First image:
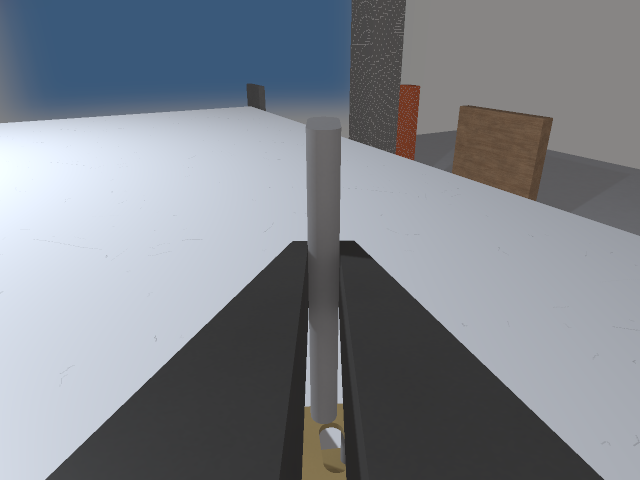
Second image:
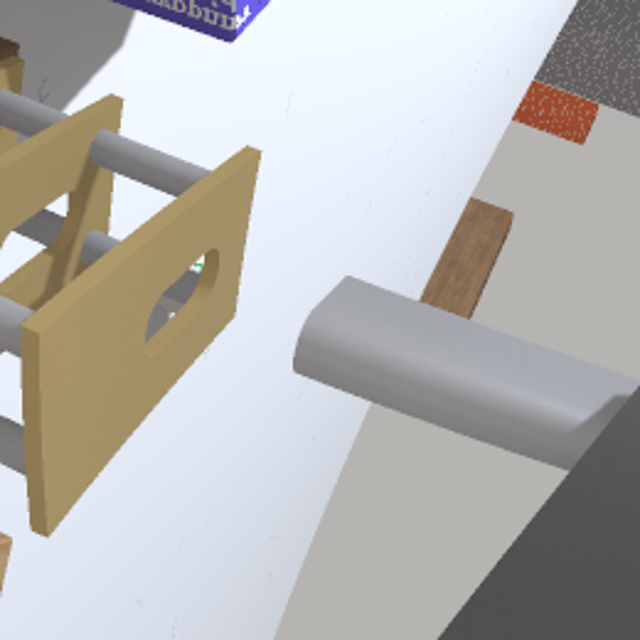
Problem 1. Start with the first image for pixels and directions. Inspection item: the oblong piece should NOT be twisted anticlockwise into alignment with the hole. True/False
False
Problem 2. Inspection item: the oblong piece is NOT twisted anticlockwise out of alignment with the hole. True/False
True
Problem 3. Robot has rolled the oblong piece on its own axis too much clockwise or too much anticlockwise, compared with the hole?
clockwise
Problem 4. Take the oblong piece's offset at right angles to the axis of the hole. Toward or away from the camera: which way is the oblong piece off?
Away from the camera
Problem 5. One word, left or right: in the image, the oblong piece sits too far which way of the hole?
left
